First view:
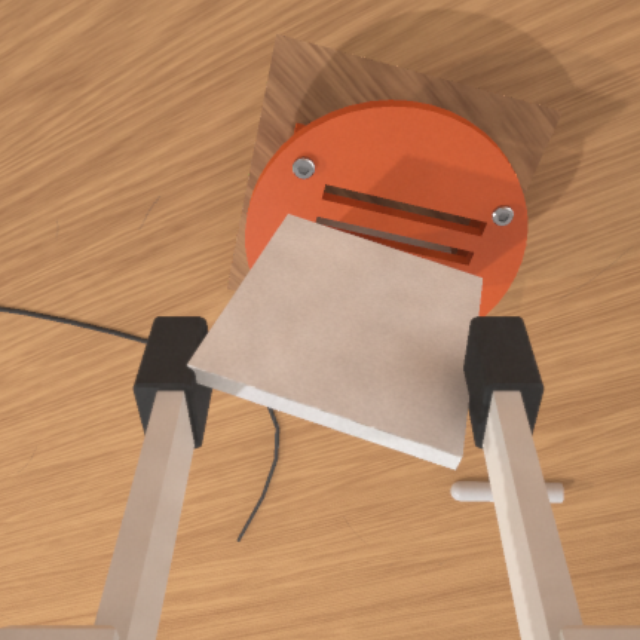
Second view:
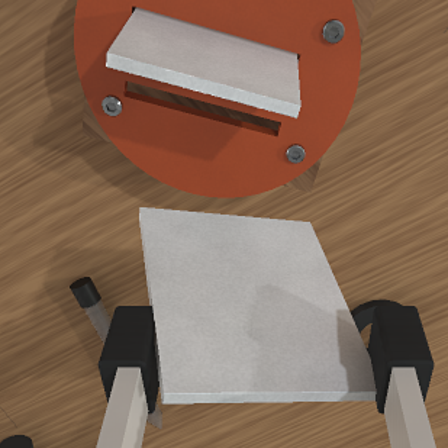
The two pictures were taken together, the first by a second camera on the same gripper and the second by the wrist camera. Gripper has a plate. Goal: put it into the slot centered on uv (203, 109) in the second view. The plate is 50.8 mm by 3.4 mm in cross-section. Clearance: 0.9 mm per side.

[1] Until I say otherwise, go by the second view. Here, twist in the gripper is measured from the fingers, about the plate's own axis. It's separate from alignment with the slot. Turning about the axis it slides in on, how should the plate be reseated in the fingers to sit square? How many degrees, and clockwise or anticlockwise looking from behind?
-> 14.1 degrees anticlockwise
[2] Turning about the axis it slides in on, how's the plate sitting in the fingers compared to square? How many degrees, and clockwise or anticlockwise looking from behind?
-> 14.1 degrees clockwise
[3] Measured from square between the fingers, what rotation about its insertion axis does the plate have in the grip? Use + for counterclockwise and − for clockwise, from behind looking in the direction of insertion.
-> -14.1°
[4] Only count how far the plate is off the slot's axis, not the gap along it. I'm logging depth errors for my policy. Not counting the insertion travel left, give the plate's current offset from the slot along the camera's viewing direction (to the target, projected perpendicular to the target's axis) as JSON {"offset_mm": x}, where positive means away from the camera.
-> {"offset_mm": 11}
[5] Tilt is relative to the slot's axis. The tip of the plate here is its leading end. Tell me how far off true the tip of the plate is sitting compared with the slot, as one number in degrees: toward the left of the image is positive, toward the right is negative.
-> 13.7°
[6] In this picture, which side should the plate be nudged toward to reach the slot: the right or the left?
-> It should be nudged toward the left.
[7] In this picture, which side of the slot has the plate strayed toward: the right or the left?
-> It has strayed toward the right.
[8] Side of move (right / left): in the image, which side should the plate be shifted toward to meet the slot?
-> Left
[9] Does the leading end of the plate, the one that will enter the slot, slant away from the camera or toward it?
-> toward
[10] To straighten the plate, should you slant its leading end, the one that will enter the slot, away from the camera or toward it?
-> away
